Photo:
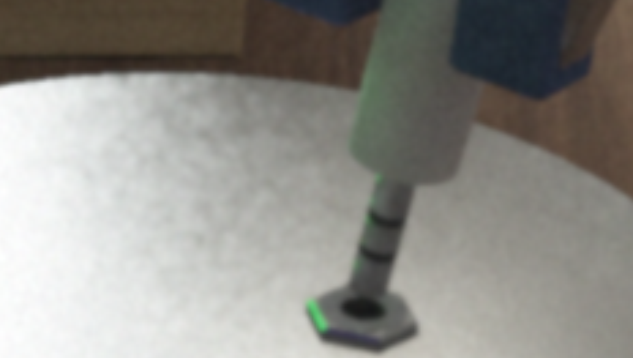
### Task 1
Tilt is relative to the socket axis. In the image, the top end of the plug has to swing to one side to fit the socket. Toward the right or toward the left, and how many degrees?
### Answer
Toward the left, 7°
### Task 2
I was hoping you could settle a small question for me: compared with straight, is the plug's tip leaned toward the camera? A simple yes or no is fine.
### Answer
No
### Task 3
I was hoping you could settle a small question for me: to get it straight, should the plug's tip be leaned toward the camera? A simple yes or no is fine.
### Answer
Yes
